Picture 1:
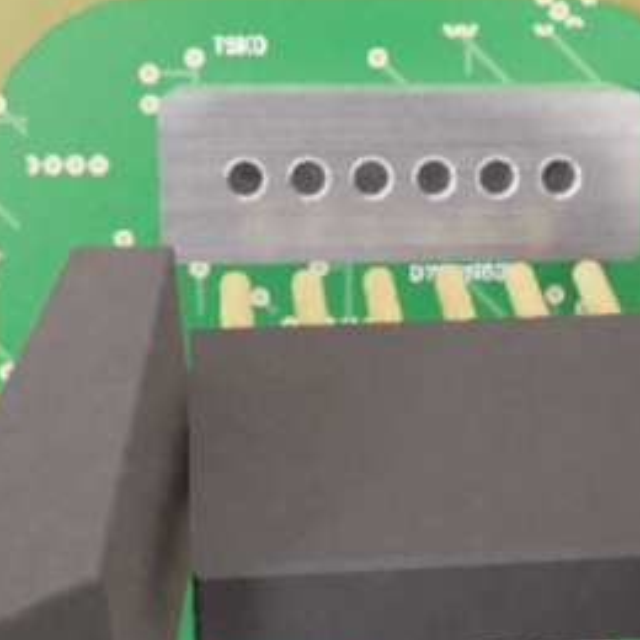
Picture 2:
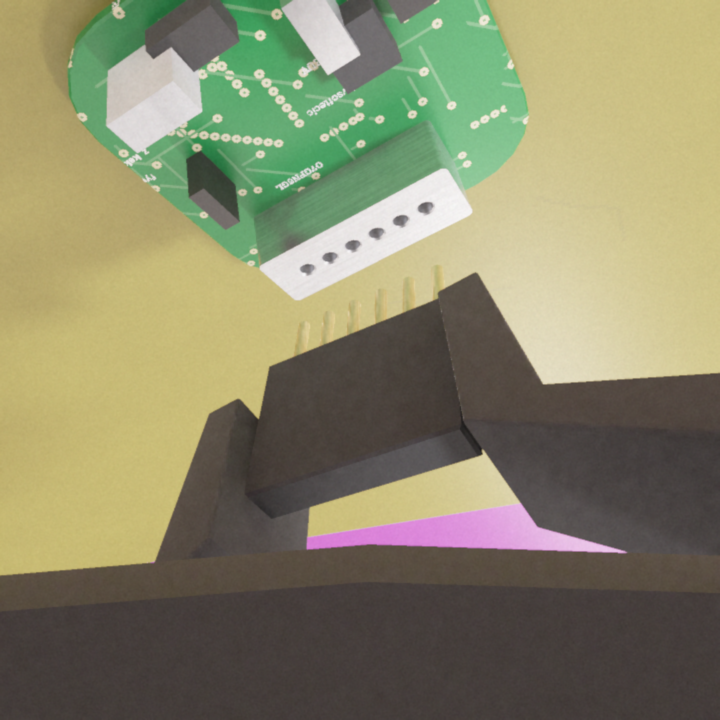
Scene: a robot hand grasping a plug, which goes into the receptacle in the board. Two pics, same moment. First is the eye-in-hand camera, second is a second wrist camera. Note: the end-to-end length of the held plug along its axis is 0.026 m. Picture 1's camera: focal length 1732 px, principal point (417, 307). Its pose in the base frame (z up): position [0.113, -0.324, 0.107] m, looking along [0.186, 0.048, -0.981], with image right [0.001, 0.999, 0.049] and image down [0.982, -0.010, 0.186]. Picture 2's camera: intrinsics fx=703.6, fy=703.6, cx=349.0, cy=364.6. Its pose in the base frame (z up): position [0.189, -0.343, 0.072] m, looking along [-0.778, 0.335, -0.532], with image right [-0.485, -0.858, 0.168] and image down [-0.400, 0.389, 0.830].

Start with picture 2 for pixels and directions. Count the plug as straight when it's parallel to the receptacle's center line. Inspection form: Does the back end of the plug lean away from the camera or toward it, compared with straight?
The back end leans 16° toward the camera.
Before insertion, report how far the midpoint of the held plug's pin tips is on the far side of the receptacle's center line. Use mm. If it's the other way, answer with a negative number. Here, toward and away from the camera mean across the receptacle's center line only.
-3.4
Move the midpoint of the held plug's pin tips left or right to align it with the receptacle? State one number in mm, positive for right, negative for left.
1.3
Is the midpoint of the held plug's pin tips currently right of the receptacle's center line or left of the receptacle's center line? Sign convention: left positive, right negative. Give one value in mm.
1.3
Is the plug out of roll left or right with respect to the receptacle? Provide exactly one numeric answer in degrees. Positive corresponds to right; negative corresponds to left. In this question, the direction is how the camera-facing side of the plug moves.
0
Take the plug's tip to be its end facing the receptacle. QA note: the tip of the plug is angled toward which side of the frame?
Right
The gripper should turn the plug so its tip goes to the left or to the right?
So the tip goes to the left.
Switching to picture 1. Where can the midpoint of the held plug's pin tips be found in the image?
(413, 279)
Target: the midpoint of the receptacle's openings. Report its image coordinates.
(402, 178)
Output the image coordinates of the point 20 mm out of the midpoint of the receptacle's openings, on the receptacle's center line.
(421, 229)
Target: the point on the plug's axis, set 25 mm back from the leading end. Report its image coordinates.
(493, 596)
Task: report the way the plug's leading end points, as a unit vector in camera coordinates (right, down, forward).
[-0.12, -0.48, 0.87]
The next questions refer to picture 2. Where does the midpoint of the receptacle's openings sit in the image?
(364, 240)
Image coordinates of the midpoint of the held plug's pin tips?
(368, 298)
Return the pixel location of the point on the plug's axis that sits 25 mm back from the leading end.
(358, 472)
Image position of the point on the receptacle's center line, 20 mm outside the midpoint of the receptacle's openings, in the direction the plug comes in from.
(396, 370)
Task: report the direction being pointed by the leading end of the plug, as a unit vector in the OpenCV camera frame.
[0.05, -0.69, 0.72]
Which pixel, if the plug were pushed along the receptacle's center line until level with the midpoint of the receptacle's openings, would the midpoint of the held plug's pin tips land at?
(350, 224)
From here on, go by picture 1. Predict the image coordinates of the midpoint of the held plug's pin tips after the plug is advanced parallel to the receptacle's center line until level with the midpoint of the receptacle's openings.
(403, 243)
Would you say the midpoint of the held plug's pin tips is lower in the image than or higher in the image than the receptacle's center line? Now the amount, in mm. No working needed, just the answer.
Lower, 3.7 mm
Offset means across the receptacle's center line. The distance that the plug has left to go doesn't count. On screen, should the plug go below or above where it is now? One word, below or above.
above
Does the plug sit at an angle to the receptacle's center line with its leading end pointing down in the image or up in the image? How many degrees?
Up, 18°
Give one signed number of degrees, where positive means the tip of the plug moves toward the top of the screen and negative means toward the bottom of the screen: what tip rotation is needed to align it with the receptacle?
-18
